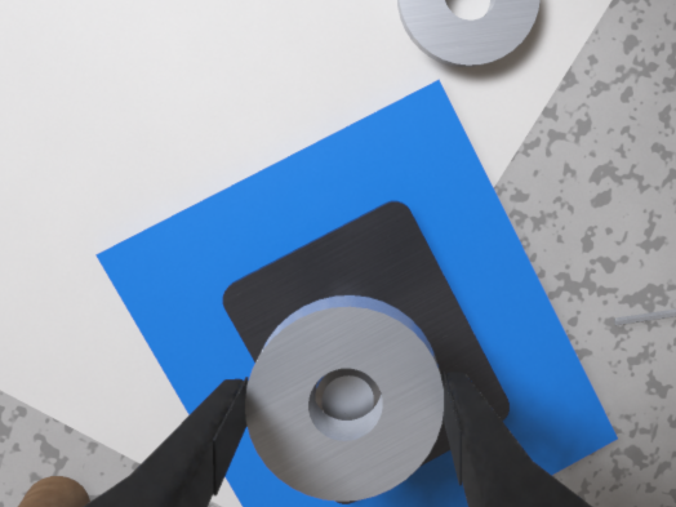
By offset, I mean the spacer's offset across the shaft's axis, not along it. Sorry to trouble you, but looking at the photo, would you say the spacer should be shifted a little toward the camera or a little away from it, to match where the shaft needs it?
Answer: away
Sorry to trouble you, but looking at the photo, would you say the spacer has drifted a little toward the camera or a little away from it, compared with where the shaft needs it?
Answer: toward
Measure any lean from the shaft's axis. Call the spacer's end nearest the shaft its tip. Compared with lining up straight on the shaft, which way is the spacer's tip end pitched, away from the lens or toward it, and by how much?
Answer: Away from the lens, 1.6°
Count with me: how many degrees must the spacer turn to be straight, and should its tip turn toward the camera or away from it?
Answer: 1.6 degrees, toward the camera.
